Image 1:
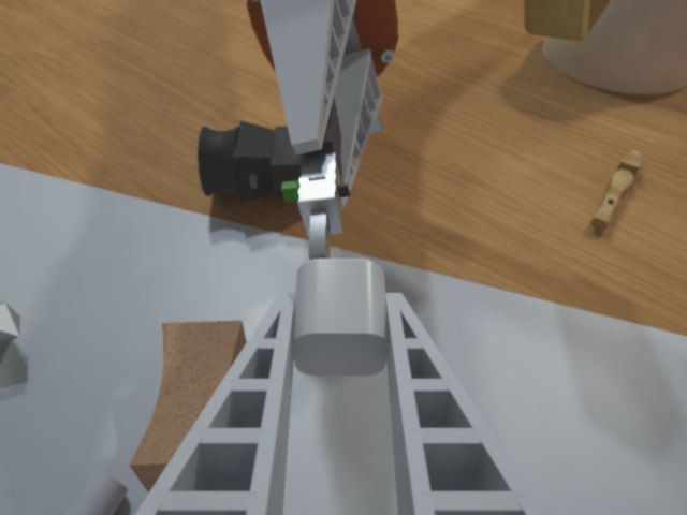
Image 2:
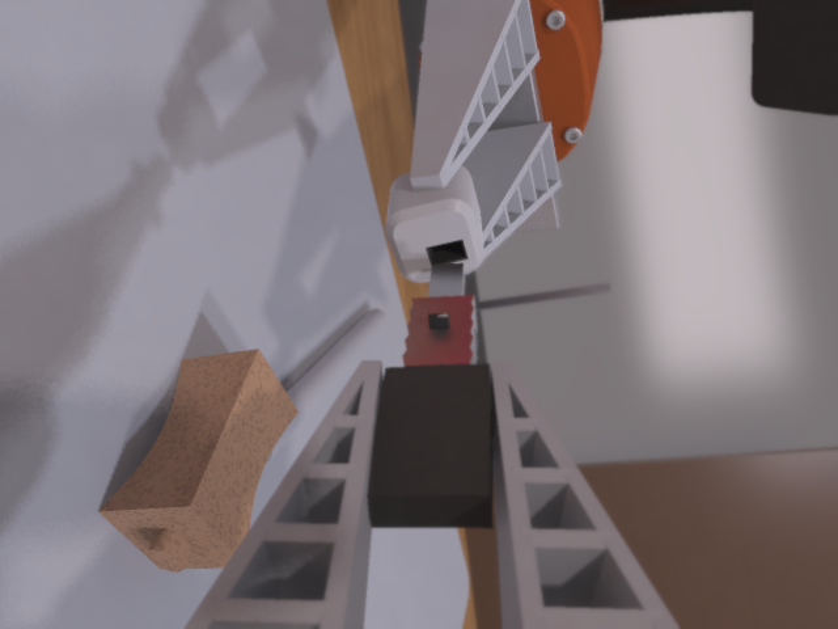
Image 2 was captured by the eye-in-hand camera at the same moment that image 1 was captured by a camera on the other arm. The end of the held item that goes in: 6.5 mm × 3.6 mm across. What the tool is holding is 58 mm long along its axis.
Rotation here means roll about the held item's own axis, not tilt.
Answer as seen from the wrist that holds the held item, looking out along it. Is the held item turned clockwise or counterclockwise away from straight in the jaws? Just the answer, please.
counterclockwise
